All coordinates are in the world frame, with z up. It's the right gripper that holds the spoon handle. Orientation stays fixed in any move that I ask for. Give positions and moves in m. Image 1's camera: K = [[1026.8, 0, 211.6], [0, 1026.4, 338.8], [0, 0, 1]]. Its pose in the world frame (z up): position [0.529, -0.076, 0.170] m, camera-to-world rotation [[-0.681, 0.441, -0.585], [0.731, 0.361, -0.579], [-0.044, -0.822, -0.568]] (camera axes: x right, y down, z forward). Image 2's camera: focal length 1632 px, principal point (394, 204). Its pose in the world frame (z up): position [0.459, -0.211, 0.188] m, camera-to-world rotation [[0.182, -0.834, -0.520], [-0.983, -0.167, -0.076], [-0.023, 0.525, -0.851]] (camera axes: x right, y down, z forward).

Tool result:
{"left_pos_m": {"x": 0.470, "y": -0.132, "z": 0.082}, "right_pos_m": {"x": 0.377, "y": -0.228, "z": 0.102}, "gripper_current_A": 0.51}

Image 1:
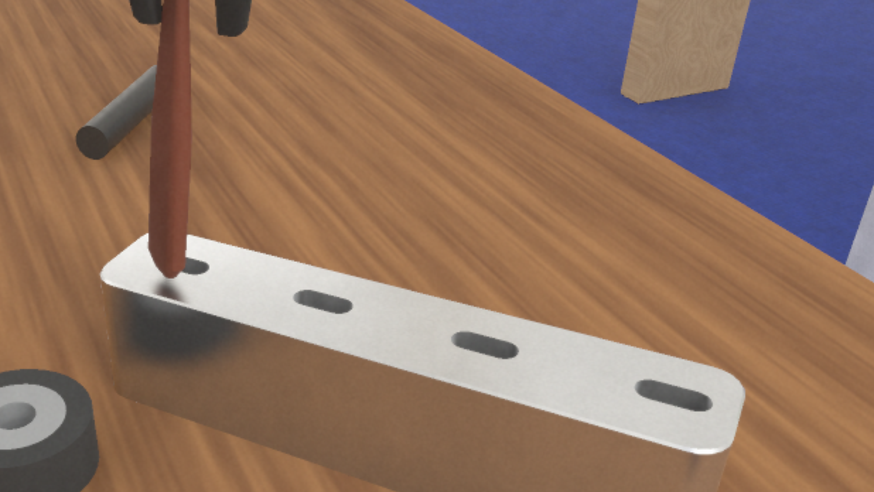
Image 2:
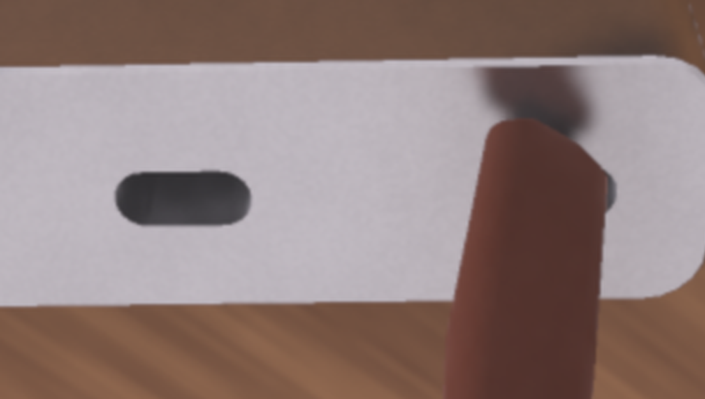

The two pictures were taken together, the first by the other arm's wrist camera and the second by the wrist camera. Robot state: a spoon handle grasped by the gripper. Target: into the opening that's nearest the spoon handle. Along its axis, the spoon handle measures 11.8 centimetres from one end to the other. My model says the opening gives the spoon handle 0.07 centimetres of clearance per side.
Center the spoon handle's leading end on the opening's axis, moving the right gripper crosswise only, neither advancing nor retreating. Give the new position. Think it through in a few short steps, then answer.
Now at {"x": 0.377, "y": -0.228, "z": 0.102}
Move by {"x": -0.007, "y": -0.002, "z": 0.000}
x: 0.377 - 0.007 = 0.370
y: -0.228 - 0.002 = -0.230
z: 0.102 + 0.000 = 0.102
Answer: {"x": 0.370, "y": -0.230, "z": 0.102}

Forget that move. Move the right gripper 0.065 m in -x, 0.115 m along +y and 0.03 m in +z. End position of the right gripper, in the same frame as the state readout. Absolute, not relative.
{"x": 0.312, "y": -0.113, "z": 0.132}

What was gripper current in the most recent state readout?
0.51 A
